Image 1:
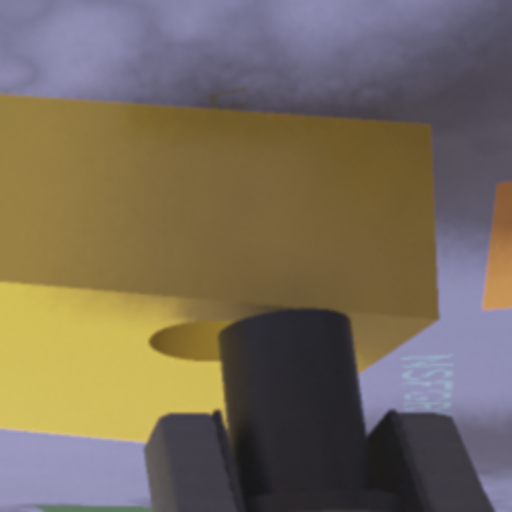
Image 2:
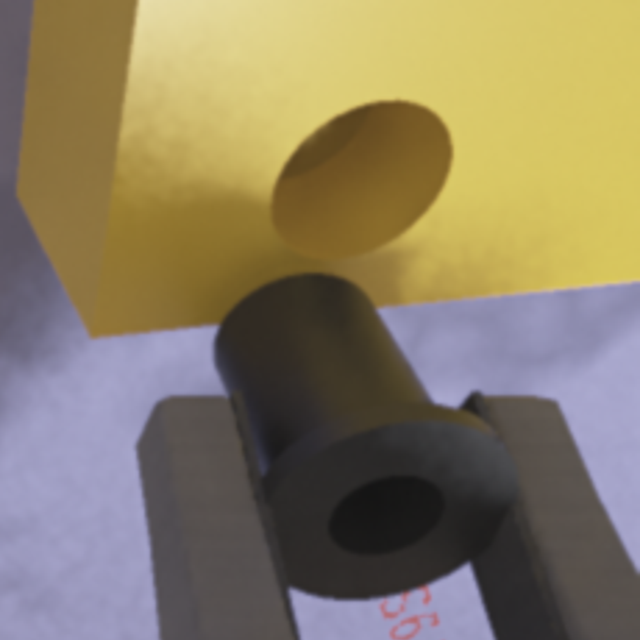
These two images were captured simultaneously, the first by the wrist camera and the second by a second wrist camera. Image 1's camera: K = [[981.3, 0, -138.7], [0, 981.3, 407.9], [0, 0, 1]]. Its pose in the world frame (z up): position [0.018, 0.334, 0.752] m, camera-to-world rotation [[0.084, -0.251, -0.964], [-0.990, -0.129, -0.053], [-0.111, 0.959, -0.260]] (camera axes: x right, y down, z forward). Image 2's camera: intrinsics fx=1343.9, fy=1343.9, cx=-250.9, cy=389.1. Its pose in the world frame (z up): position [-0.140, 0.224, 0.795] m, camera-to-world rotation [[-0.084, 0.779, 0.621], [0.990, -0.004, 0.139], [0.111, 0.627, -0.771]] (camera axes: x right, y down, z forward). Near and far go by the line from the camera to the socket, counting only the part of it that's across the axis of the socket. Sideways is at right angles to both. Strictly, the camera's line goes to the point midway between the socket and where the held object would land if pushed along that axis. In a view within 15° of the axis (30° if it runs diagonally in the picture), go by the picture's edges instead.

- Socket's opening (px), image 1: (210, 342)
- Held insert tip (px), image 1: (282, 330)
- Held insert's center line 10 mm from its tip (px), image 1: (293, 420)
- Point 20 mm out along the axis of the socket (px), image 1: (207, 504)
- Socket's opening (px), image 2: (361, 183)
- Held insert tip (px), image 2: (293, 338)
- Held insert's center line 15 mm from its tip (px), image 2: (356, 459)
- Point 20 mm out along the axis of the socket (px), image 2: (498, 333)
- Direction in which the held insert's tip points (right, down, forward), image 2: [0.00, -0.63, 0.78]
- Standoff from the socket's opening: 2.8 mm
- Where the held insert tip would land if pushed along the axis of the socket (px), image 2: (279, 319)
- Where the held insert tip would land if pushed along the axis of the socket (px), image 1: (282, 306)

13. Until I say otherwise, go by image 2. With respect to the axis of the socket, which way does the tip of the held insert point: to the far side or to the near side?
Far side

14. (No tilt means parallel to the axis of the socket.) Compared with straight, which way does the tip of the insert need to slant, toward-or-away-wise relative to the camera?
Toward the camera

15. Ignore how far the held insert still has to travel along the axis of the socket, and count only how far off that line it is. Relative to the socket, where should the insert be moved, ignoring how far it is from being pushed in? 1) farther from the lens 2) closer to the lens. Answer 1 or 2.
2

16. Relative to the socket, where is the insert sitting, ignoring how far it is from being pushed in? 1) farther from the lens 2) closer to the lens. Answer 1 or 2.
1

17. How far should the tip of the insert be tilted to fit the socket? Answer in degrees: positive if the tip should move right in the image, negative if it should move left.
-4.7°

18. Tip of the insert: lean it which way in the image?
Left

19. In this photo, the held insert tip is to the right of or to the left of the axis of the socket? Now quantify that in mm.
11.3 mm left

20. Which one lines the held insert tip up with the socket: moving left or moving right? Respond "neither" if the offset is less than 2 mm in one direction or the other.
Right
